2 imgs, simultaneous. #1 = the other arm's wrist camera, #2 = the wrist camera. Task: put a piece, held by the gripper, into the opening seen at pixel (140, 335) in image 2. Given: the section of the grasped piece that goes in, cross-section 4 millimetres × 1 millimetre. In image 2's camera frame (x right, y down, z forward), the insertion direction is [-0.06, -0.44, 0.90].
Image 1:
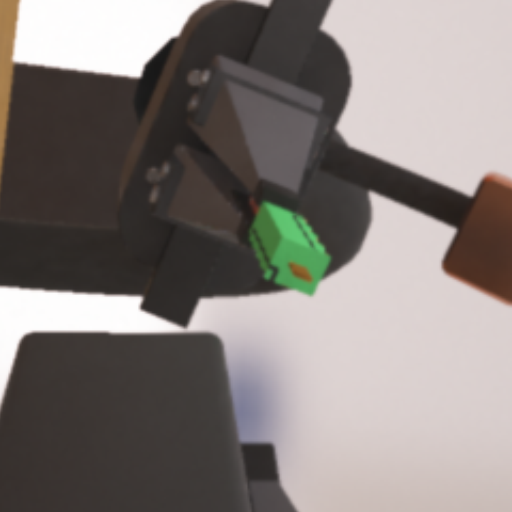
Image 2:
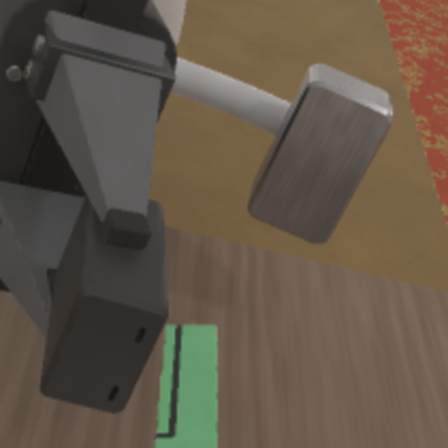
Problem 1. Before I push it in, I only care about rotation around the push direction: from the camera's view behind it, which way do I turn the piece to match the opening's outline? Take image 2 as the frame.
Clockwise

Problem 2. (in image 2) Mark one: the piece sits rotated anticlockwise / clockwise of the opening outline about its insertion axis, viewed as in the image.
anticlockwise

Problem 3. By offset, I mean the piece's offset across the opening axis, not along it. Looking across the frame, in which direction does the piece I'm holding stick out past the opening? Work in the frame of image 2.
To the right.

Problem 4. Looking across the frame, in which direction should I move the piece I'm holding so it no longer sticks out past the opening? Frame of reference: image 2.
To the left.

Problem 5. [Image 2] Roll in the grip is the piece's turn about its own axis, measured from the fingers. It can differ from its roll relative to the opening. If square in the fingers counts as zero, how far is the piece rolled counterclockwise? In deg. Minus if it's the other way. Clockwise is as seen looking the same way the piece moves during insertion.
0

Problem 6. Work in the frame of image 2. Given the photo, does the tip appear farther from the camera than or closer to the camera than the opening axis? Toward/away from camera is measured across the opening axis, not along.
closer

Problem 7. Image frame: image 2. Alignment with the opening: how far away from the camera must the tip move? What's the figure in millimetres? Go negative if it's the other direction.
23.3

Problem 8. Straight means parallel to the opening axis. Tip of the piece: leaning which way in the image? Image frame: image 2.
Right

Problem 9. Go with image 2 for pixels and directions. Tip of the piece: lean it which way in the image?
Left

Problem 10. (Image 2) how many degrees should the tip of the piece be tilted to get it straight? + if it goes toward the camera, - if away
+2°

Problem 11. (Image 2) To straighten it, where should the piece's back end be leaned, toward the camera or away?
It should be leaned away from the camera.

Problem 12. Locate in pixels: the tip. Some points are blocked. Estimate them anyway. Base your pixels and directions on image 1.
(303, 277)

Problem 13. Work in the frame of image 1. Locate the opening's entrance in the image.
(172, 352)

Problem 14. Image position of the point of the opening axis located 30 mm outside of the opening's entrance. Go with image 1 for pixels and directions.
(167, 272)

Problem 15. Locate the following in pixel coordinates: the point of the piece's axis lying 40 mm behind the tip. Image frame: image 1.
(271, 218)

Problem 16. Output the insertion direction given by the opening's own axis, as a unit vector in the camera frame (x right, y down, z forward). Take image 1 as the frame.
[-0.02, 0.23, -0.97]

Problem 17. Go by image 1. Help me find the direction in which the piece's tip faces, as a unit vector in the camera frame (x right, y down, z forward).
[-0.01, 0.14, -0.99]

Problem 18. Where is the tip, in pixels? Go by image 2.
(192, 329)

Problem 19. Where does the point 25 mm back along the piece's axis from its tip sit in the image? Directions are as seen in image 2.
(187, 434)

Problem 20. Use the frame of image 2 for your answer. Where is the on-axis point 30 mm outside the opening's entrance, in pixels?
(141, 441)

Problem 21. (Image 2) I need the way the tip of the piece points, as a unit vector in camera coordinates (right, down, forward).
[0.02, -0.42, 0.91]

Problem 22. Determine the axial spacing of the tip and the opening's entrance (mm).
27.7 mm

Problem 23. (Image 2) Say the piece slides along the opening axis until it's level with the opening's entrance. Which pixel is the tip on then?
(184, 242)

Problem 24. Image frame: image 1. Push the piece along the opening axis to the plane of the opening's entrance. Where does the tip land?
(333, 352)

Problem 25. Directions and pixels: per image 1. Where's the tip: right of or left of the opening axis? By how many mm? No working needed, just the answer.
right, 24.7 mm

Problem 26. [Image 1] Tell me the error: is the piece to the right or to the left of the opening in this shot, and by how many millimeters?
To the right, 24.7 millimeters
